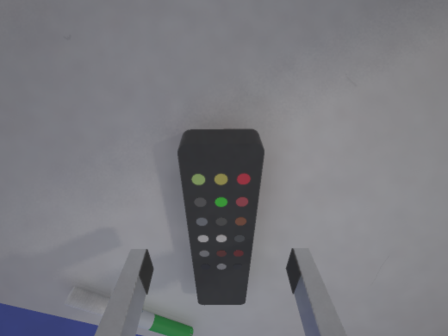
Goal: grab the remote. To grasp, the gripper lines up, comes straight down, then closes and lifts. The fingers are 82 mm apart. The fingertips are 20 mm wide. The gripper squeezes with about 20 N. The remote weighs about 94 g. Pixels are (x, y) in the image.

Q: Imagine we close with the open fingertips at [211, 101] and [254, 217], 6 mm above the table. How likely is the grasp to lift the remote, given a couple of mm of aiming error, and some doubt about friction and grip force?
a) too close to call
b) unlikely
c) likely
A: b
